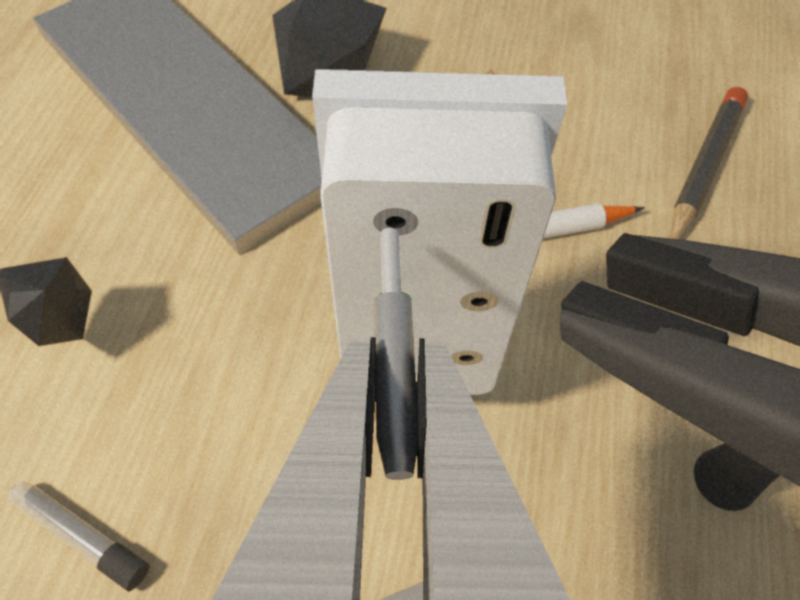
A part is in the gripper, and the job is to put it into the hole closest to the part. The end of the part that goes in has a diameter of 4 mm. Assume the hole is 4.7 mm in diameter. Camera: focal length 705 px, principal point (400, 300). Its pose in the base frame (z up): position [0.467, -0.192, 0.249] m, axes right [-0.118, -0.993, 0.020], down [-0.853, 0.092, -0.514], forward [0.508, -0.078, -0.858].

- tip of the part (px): (389, 231)
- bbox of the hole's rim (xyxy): [385, 215, 406, 228]
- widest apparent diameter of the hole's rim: 21 px
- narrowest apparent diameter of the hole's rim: 13 px
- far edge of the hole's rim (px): (395, 228)
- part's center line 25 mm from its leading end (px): (393, 331)
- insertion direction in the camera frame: [0.02, -0.86, 0.51]
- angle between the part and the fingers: 18°
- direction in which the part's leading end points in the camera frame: [-0.04, -0.86, 0.52]
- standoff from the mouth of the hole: 4.0 mm
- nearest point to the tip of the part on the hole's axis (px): (395, 236)

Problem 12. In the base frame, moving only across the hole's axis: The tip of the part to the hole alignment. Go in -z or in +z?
-z

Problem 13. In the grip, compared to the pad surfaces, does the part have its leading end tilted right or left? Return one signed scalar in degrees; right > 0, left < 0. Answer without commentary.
-3

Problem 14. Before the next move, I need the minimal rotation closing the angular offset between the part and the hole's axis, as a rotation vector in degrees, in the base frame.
[0, 0, -3]

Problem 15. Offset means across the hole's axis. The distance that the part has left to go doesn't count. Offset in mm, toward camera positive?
1.8 mm

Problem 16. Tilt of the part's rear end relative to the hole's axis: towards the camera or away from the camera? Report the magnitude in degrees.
0°

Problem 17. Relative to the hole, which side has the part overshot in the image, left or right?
Left

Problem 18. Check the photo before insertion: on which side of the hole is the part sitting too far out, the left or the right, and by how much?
The left, 1.3 mm

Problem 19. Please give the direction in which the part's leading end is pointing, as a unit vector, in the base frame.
[1.00, -0.08, 0.00]
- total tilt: 3°
